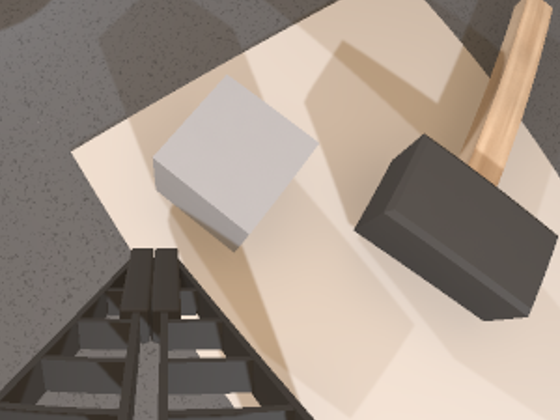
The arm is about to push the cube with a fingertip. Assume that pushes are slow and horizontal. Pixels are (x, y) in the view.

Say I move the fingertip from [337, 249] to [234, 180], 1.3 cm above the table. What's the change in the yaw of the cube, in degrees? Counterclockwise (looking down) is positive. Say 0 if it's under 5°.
0
